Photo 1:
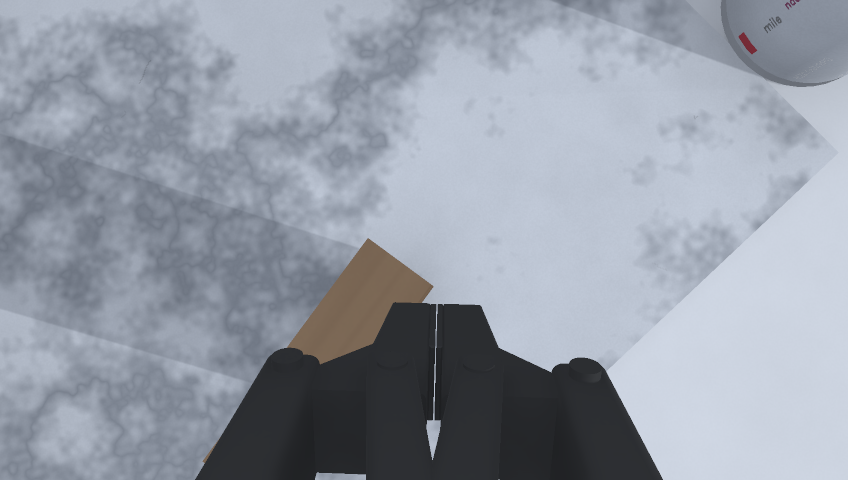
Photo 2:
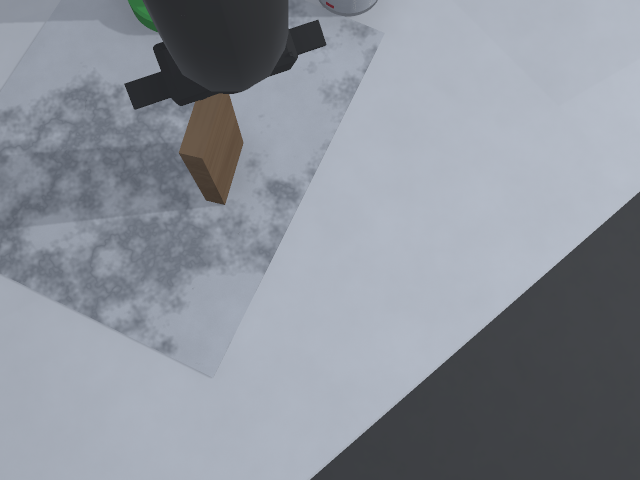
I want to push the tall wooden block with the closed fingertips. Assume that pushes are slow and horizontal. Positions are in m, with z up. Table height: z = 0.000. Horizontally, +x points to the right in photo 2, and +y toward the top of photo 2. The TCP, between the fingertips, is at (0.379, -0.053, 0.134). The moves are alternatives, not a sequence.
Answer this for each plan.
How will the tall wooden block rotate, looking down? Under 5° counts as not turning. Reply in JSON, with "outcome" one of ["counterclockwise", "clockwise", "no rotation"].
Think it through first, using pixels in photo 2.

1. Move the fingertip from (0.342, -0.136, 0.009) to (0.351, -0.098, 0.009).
Center of mass: (215, 147)
Path: (202, 236) to (215, 195)
The line of the push goes through the center of mass.
That leaves almost no lever to turn it.
Answer: {"outcome": "no rotation"}

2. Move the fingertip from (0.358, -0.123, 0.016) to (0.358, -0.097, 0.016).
Center of mass: (215, 147)
Path: (220, 219) to (221, 191)
Looking along the push, its line passes 0.001 m right of the center of mass.
That leaves almost no lever to turn it.
Answer: {"outcome": "no rotation"}
